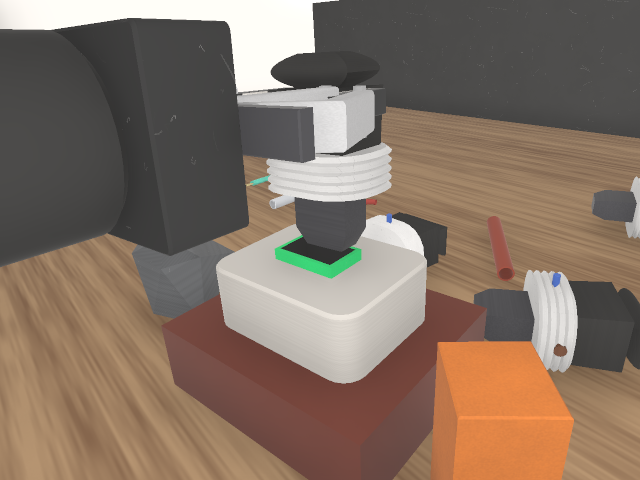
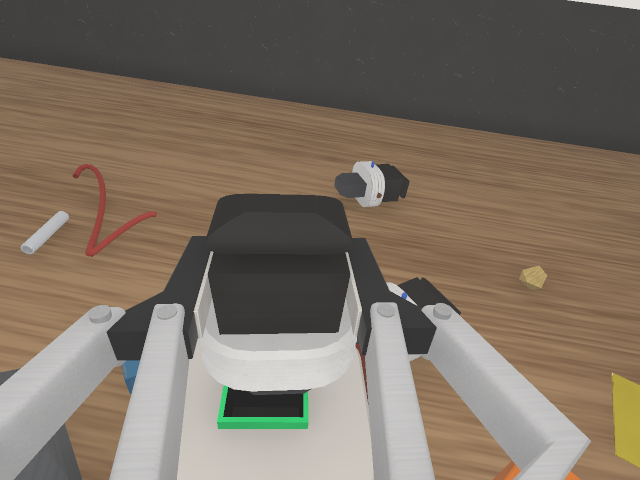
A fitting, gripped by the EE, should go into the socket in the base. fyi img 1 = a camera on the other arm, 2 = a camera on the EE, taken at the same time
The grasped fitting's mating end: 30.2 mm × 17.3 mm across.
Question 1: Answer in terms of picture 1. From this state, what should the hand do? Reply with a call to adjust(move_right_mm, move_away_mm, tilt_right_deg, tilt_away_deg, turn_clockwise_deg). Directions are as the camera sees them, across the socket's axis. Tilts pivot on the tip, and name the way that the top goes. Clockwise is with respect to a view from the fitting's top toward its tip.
adjust(-7.2, 0.7, -1, -3, 2)

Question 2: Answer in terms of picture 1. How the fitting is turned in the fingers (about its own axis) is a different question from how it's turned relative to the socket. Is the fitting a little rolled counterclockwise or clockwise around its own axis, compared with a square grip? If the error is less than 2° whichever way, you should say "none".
none
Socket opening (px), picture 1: (317, 248)
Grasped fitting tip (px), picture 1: (331, 243)
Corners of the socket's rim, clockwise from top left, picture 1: (280, 248), (306, 234), (355, 249), (330, 265)
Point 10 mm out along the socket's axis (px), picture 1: (316, 230)
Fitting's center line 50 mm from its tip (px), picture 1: (327, 143)
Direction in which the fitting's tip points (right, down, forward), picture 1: [0.05, 0.93, 0.36]
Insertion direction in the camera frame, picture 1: [0.06, 0.91, 0.41]
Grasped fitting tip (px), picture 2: (279, 381)
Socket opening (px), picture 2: (265, 394)
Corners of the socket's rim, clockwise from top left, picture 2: (230, 372), (303, 373), (303, 417), (223, 416)
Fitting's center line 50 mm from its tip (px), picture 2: (280, 298)
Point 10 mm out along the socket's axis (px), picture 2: (265, 381)
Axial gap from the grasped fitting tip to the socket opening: 2.8 mm
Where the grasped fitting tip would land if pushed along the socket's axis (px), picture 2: (279, 385)
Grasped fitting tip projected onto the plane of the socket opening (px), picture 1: (331, 248)

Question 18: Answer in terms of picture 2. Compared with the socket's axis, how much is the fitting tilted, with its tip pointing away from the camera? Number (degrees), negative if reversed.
-3

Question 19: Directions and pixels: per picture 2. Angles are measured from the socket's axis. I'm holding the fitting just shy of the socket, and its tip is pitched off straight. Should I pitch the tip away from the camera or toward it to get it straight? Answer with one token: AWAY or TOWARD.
AWAY
